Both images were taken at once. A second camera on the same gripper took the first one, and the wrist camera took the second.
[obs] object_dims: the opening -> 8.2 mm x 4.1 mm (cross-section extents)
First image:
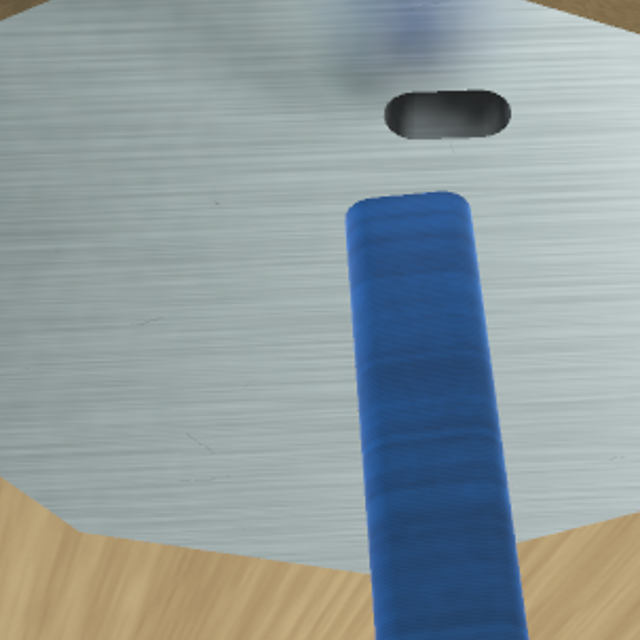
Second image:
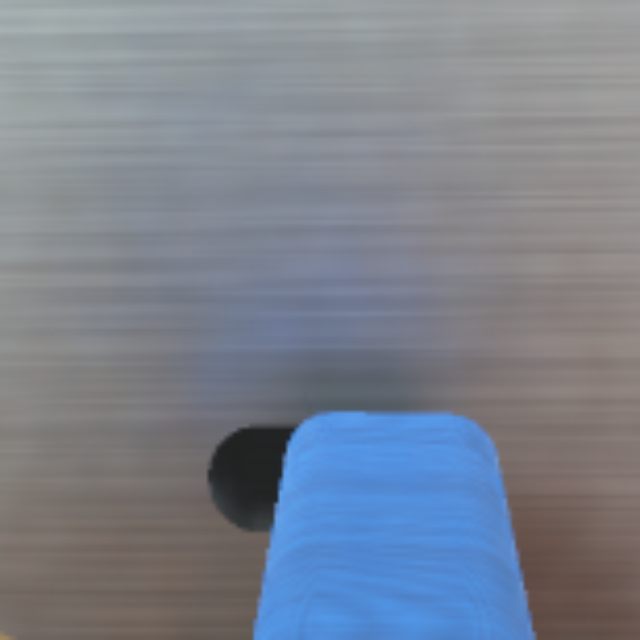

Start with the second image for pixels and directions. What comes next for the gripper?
Swing the gripped peg's tail end 5 deg right, pivoting on its tip. Shift the gripped peg 2.7 mm left and 1.8 mm down in the image. Then guide it straight in.
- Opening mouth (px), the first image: (447, 115)
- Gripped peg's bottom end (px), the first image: (407, 209)
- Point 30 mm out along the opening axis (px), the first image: (454, 515)
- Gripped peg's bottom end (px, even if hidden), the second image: (391, 462)
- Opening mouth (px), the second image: (311, 478)
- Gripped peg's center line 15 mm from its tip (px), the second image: (392, 549)
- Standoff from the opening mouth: 6.4 mm
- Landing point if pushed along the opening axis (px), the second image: (378, 433)
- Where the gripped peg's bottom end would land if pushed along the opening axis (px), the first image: (407, 136)
